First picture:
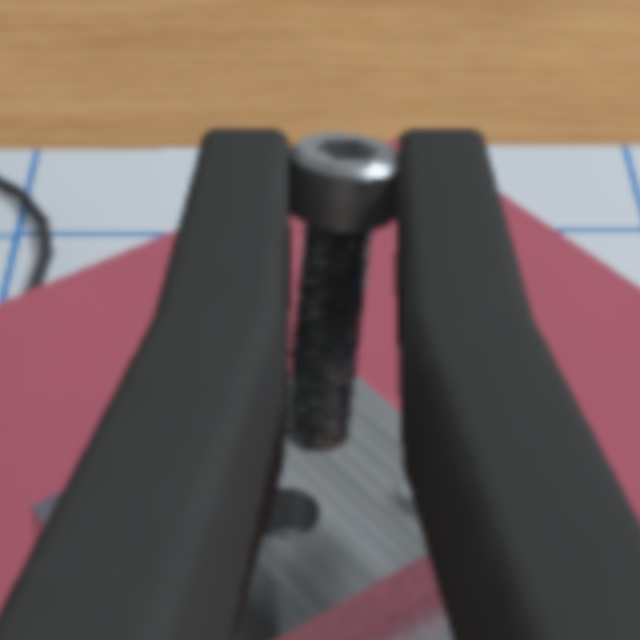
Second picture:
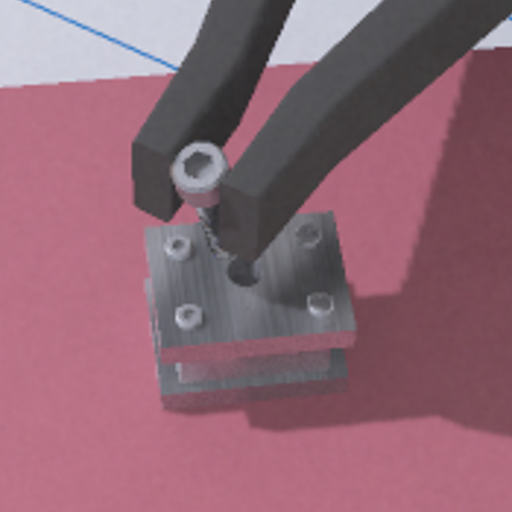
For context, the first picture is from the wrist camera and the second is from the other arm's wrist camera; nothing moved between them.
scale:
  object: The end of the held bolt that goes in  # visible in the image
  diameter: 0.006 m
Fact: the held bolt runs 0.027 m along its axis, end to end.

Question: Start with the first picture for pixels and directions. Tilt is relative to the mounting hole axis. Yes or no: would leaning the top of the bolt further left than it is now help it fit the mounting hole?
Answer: yes
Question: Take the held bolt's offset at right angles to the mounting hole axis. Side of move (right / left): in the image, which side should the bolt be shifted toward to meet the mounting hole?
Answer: Left
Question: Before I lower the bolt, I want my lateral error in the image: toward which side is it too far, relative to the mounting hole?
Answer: The right.
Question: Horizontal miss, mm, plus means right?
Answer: 2.9 mm
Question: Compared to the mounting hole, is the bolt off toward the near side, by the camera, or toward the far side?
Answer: Toward the far side, 1.6 mm.
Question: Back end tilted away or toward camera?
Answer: away
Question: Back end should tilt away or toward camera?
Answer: toward
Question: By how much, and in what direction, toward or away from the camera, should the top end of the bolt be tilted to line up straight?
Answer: 13° toward the camera
